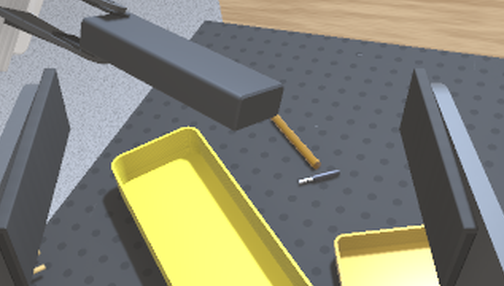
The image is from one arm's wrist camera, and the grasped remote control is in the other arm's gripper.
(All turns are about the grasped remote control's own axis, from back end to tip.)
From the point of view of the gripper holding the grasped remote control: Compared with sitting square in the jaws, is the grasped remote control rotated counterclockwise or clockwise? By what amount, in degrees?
Clockwise, 16°
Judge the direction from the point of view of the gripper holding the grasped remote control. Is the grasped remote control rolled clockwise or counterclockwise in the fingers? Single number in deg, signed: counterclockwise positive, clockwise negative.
-16
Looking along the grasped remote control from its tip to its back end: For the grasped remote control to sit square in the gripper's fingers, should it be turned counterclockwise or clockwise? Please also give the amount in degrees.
Clockwise, 16°
